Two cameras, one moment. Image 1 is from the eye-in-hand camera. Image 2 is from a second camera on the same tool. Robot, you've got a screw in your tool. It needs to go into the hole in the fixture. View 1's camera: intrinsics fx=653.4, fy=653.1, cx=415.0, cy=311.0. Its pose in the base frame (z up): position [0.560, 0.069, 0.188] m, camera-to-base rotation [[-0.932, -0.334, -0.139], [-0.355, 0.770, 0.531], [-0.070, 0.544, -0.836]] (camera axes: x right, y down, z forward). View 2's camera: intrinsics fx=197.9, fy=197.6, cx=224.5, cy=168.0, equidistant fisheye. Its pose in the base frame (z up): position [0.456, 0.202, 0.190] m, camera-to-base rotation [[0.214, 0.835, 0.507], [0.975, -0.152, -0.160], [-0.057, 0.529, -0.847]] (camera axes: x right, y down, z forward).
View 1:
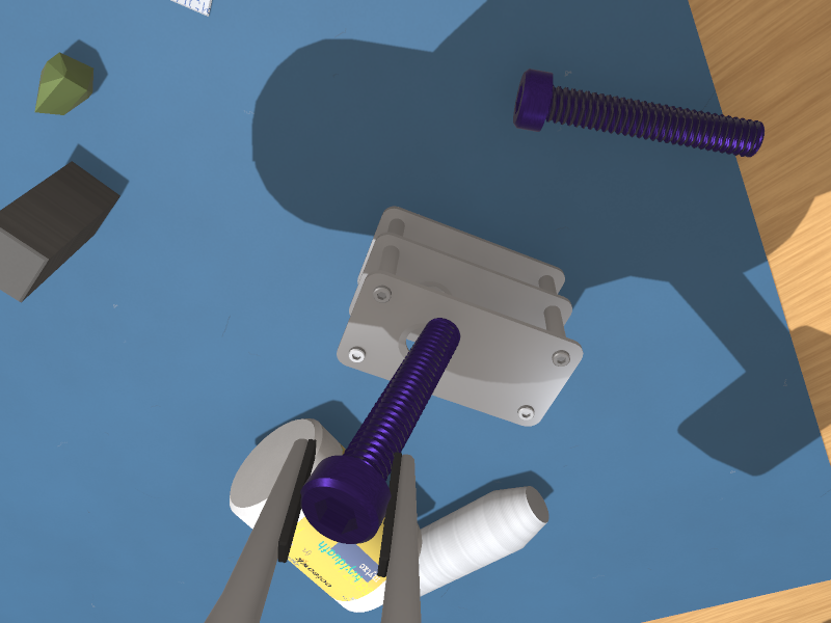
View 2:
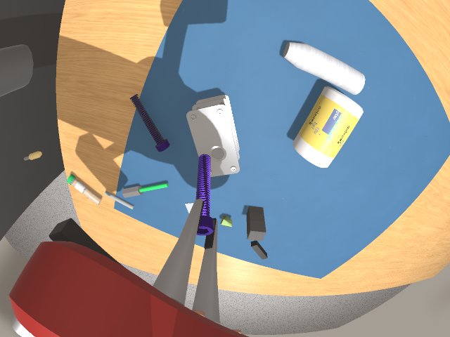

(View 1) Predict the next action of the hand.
Tilt the screw's tail end 15° right and 3° away from the camera, pivoting on its leading end. Shift the screw 4.5 mm left and 9.2 mm away from the camera. Then guide it straight in.
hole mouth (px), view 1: (425, 345)
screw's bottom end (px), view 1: (442, 333)
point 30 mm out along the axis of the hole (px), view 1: (417, 419)
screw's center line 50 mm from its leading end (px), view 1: (369, 459)
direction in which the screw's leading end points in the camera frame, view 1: [0.32, -0.47, 0.82]
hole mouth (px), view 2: (217, 153)
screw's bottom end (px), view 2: (204, 158)
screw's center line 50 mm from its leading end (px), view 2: (202, 210)
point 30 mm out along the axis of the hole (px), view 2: (214, 173)
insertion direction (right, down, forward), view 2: [0.06, -0.53, 0.85]
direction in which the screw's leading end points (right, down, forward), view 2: [-0.04, -0.72, 0.69]
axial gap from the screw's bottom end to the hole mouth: 6.6 mm
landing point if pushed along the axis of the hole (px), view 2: (205, 154)
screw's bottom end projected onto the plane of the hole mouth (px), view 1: (443, 319)
